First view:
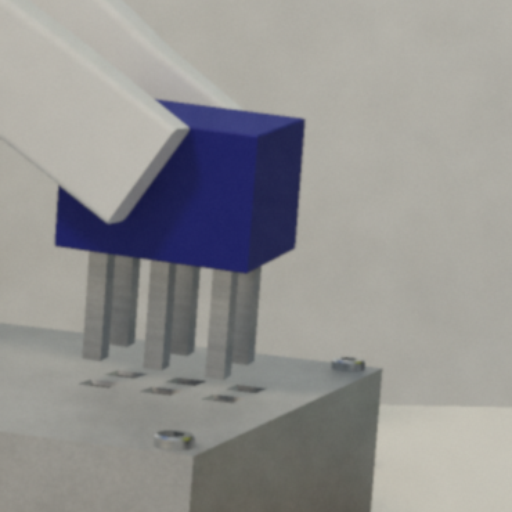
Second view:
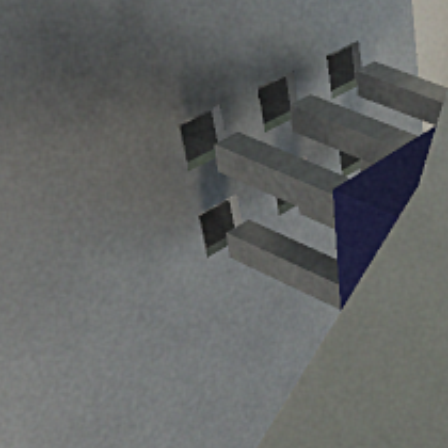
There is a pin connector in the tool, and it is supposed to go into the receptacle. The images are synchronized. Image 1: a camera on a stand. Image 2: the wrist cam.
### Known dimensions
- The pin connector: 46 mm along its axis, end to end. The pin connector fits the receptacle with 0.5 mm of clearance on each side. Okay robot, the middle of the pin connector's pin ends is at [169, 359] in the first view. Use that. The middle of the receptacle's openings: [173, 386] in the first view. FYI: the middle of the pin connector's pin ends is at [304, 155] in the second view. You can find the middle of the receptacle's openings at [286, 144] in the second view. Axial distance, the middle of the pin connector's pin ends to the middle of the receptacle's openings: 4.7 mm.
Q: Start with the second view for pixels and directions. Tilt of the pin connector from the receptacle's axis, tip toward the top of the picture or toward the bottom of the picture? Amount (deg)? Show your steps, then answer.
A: Tip at [304, 155]
10 mm back along its center line: [367, 181]
If it were straight, that would be at [365, 176]
The difference has a component of 4.3 px toward the bottom of the picture
At about 8.23 px/mm, that's 4.3 / 8.23 = 0.5 mm
Its rear end leans asin(0.5 / 10) = 3° that way, so its tip points toward the top of the picture
Answer: 3° up
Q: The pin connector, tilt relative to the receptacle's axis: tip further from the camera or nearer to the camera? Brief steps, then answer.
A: If it were straight, the pin connector would be seen about 48° from end-on
It's seen about 53° from end-on
Its rear end leans 53 - 48 = 5° further from the camera, so its tip points nearer to the camera
Answer: Nearer
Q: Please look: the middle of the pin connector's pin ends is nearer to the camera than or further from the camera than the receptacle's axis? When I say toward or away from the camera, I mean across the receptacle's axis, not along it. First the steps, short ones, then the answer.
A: The second view: tip at [304, 155], receptacle at [286, 144]
The first view: tip at [169, 359], receptacle at [173, 386]
Let g be the gap along the axis, d the offset away from the second view's camera, and s the offset downward in the second view
s ≈ 0.5 mm
In the second view it looks 2.6 mm out along the axis: 0.74 g + 0.68 d = 2.6
In the first view it looks 4.8 mm out along the axis: 0.98 g - 0.15 d - 0.09 s = 4.8
Solving: g = 4.7 mm, d = -1.3 mm
Answer: Nearer
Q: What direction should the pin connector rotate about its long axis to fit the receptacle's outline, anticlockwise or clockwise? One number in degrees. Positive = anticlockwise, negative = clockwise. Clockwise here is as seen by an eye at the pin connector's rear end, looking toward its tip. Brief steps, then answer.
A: Across its tip, its midline runs from [300, 99] to [309, 207]
Matched to the receptacle, that would run from [300, 99] to [309, 207]
So it's rolled about 0°
Answer: 0
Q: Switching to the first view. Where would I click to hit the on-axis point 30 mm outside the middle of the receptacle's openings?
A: [185, 226]
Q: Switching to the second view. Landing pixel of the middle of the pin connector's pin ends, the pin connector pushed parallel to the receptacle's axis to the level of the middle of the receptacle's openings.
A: [277, 145]
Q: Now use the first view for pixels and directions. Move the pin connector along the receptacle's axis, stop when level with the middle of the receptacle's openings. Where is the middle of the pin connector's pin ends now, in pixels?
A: [167, 385]
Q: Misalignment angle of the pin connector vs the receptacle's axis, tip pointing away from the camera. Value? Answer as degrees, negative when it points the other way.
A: +5
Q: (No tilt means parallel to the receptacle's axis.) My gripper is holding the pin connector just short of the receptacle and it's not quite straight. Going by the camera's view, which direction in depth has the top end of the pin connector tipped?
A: Toward the camera
